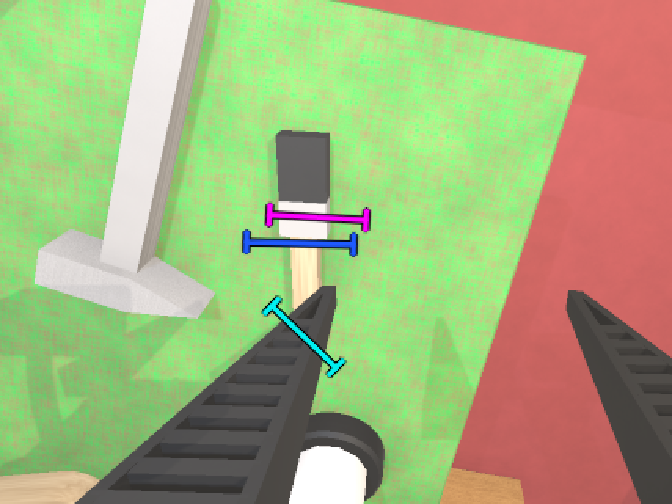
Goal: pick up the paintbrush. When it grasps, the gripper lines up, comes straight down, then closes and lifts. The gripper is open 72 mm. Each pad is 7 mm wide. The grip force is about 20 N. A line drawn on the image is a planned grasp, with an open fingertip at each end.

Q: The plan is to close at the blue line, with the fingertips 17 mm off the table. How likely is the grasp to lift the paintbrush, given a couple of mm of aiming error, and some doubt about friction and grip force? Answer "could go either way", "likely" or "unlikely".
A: unlikely
